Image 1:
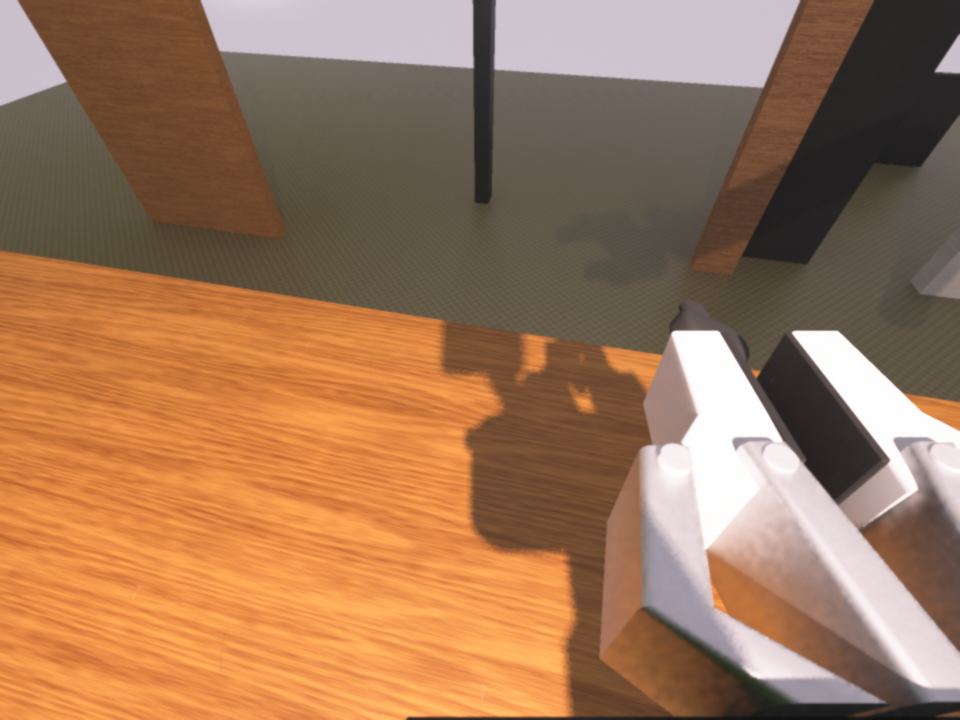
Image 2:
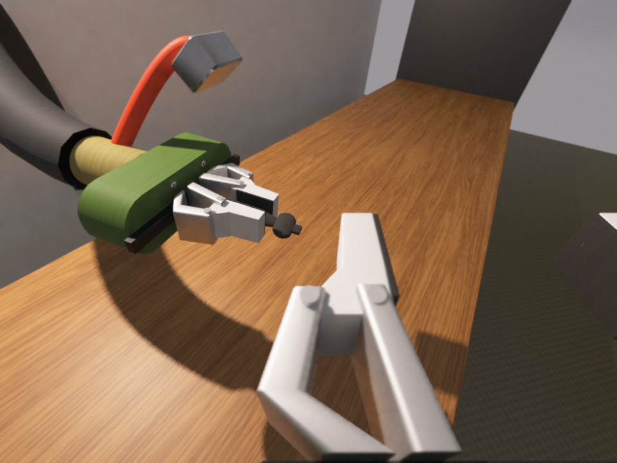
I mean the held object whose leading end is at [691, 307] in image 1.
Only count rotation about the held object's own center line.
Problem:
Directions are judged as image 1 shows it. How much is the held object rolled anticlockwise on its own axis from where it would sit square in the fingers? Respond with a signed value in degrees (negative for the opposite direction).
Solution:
-25
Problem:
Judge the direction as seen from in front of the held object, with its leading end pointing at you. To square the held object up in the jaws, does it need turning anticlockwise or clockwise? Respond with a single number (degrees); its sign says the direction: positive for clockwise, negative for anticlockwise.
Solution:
+25
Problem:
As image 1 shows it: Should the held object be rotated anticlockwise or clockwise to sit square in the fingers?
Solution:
Anticlockwise
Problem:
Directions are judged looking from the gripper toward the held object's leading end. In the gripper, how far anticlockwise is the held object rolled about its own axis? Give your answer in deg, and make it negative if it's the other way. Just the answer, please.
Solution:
-25
